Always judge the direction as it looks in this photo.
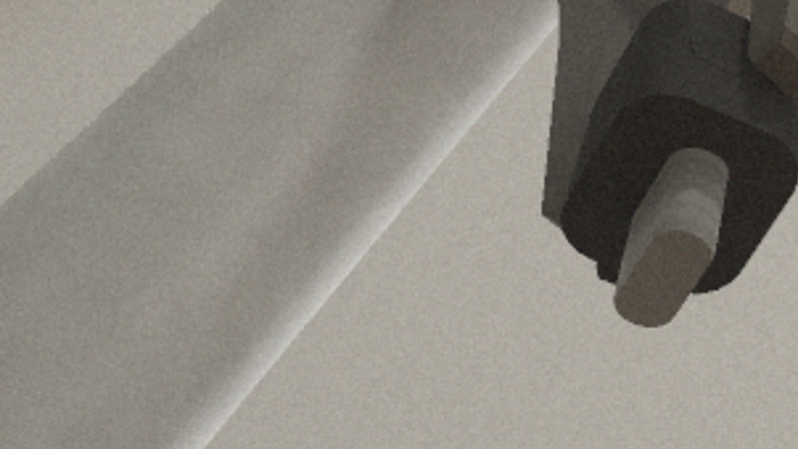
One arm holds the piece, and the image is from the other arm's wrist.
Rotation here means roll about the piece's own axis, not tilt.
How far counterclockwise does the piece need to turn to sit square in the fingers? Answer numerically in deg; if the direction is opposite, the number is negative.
-19

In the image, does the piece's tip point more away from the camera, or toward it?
Toward
